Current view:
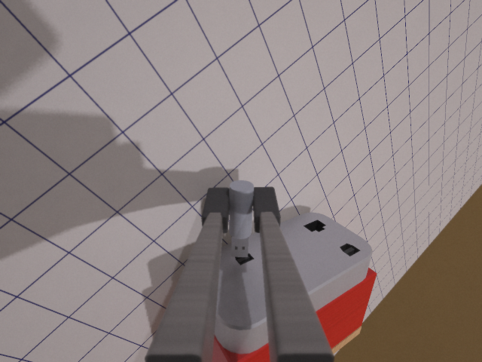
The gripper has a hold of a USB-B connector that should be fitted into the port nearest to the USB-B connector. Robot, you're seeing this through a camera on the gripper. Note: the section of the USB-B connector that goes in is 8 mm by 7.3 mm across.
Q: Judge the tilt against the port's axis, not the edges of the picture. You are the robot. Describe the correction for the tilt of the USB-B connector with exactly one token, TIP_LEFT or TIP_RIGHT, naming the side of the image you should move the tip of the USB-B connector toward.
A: TIP_RIGHT
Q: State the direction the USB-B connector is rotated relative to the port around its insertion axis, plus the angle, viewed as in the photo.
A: clockwise, 32°
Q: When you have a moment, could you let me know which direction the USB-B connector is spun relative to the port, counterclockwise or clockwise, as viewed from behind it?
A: Clockwise
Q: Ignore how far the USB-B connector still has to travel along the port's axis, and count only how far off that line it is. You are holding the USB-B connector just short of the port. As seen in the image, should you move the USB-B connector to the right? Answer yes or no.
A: Yes
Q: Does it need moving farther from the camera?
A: Yes.
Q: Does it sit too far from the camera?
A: No.
